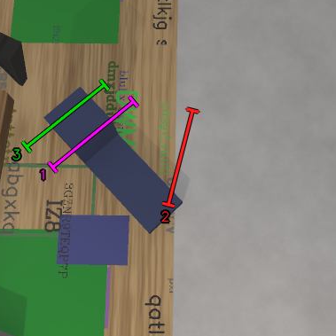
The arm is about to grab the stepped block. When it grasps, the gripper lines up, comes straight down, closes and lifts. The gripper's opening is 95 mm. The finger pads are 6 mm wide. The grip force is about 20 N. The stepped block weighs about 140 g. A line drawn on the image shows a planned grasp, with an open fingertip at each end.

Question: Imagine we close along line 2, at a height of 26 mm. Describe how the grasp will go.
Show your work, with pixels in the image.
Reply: Open fingertips: (168, 204) and (192, 110)
Way in: clear.
Between the pads: nothing. They close 13 mm short of it.
Answer: The fingers miss it, and close on air.
